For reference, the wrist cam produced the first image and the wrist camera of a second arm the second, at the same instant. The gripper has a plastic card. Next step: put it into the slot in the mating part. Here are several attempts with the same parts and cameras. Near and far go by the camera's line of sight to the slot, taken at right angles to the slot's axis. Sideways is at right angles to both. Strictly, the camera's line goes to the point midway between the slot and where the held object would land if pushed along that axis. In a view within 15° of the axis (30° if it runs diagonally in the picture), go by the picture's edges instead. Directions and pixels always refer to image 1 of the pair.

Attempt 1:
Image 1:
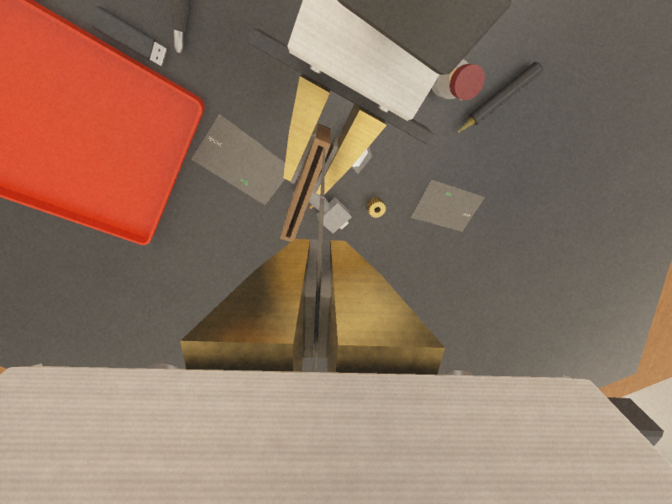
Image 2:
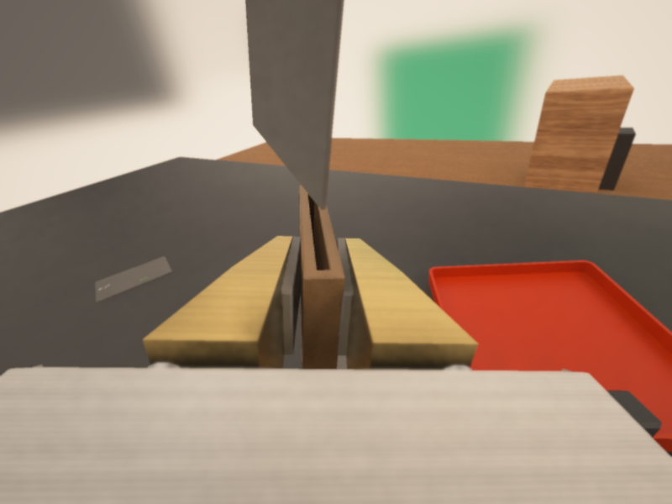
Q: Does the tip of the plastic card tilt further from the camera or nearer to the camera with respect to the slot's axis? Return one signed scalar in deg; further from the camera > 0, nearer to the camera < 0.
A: 7.2
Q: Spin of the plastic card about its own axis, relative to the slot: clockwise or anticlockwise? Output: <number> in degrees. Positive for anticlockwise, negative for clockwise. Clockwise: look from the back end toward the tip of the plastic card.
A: 18.2
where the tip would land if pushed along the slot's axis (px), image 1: (322, 192)

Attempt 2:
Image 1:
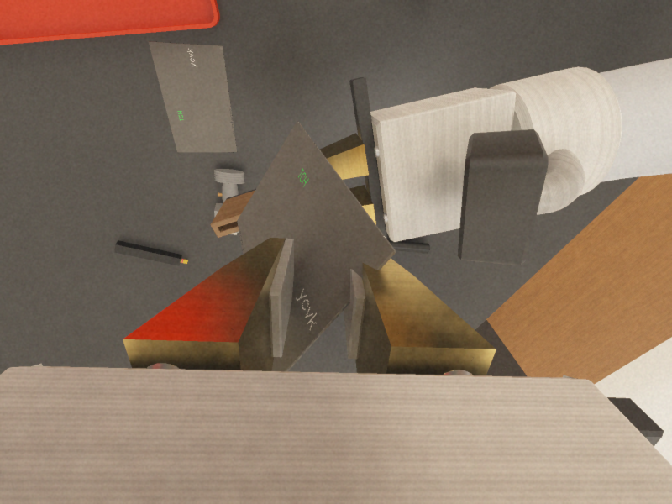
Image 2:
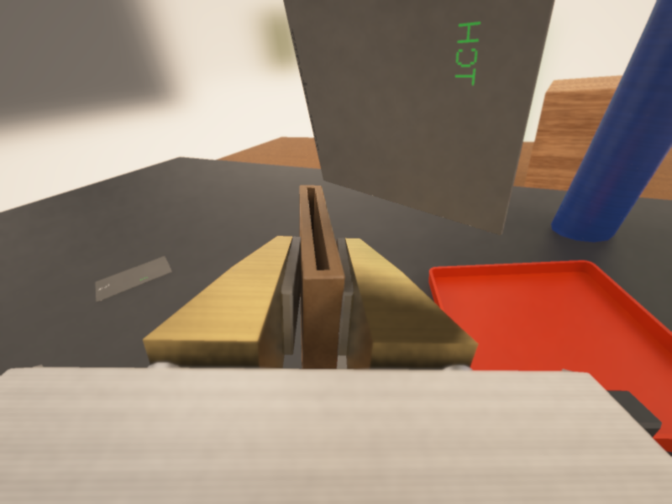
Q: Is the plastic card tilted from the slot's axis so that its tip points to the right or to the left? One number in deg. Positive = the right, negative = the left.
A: -16.5
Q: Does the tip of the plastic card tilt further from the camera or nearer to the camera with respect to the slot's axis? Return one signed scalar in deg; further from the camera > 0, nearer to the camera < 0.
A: -6.2
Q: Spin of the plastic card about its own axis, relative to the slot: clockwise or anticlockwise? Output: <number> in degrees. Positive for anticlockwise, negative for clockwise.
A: 38.3
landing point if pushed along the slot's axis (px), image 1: (267, 170)

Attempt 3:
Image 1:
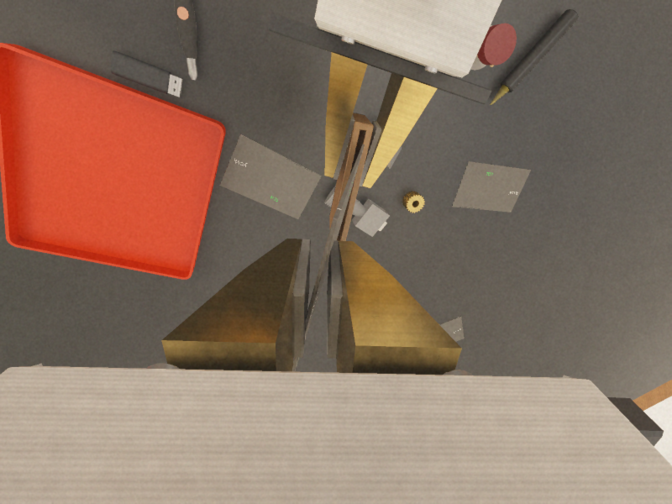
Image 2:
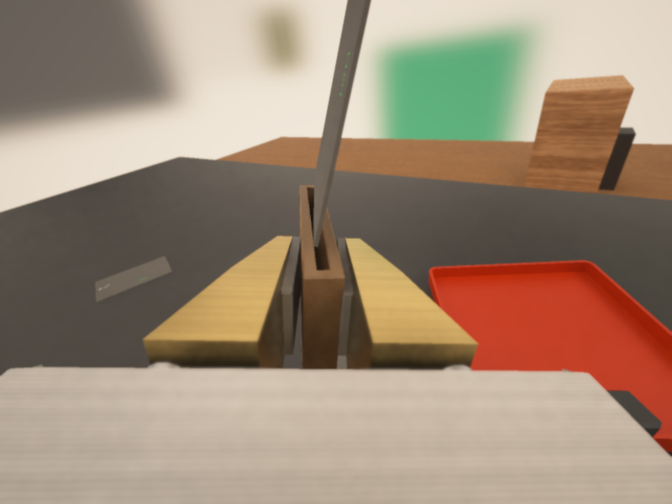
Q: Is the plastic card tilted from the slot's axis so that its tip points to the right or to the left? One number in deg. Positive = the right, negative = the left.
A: 8.6
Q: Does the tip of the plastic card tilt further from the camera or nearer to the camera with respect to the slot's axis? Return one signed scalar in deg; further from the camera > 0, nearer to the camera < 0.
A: 3.3
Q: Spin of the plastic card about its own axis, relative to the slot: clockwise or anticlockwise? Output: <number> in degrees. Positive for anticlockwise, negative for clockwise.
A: -3.2
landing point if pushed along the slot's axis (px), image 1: (347, 199)
